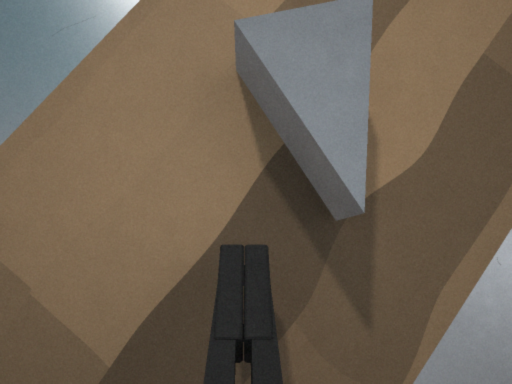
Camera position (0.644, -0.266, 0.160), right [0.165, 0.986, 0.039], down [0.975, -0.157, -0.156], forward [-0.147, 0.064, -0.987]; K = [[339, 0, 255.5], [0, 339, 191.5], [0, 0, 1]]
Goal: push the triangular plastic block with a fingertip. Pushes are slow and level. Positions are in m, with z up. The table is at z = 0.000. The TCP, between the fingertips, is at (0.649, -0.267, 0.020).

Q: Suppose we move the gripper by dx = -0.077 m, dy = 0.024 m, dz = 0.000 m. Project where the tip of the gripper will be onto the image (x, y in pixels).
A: (268, 73)

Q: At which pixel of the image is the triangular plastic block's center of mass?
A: (313, 93)

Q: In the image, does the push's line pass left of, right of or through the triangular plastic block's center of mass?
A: Left of it

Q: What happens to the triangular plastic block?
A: It slides, and turns clockwise by about 20° (seen from above).

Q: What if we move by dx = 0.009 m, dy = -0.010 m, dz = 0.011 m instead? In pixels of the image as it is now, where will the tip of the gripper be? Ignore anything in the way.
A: (222, 286)

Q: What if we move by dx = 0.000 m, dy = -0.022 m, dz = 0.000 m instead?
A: (189, 267)

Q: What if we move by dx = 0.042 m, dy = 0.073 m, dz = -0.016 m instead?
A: (420, 324)

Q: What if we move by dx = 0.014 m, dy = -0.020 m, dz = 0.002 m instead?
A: (200, 301)

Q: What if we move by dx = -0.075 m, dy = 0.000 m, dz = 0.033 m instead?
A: (209, 39)

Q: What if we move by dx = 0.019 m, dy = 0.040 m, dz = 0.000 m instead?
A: (347, 287)
